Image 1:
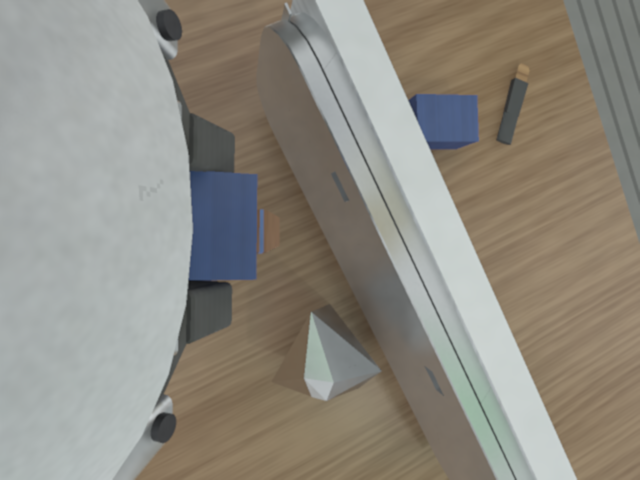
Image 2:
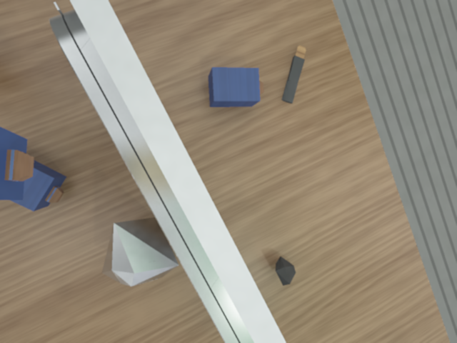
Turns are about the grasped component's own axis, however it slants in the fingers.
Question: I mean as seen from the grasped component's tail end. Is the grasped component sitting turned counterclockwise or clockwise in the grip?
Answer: Counterclockwise
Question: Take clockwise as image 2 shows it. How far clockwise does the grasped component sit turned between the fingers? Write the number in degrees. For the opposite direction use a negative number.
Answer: 8
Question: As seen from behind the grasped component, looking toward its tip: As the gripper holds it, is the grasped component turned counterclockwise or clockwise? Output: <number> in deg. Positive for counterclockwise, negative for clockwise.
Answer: 8
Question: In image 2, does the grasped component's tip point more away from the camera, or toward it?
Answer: Toward
